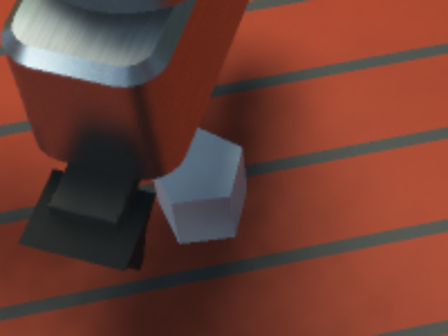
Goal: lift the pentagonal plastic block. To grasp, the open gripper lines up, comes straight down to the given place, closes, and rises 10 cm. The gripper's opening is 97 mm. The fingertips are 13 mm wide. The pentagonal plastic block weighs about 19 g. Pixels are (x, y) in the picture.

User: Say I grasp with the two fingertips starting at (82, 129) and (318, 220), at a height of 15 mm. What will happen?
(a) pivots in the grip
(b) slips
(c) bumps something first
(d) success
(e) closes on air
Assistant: d
